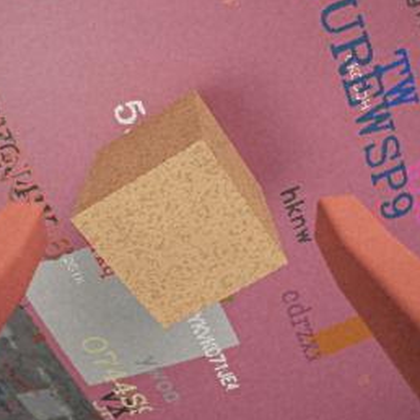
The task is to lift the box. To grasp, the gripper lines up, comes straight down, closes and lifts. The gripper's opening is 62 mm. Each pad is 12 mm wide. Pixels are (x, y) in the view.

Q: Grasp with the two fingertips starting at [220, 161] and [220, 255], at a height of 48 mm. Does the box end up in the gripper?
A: No
